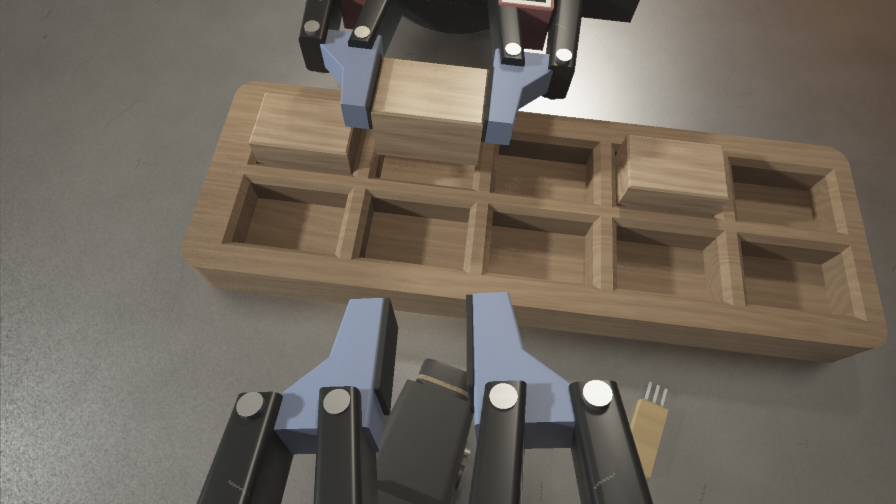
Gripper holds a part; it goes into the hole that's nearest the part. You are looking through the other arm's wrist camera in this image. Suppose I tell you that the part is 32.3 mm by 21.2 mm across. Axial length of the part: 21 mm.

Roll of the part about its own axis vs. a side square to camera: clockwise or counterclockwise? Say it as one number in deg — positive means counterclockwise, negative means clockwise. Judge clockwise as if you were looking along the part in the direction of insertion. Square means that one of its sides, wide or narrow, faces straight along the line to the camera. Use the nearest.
-6.8
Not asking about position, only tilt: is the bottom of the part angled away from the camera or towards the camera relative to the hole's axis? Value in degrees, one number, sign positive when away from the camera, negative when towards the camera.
0.0
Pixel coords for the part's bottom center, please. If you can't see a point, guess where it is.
[430, 134]
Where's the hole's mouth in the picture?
[427, 152]
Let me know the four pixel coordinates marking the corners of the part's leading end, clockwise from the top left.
[388, 104], [480, 115], [475, 165], [379, 153]
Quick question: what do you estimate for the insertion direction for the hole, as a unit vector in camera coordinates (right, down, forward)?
[-0.04, 0.42, 0.91]
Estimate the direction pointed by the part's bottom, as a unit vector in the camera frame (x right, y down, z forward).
[-0.04, 0.42, 0.91]
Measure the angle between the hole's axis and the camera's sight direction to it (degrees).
34.8 deg
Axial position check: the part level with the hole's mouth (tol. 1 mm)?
no
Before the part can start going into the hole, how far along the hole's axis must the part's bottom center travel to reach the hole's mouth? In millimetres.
10.6 mm
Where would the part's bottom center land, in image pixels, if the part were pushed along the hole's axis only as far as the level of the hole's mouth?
[430, 152]
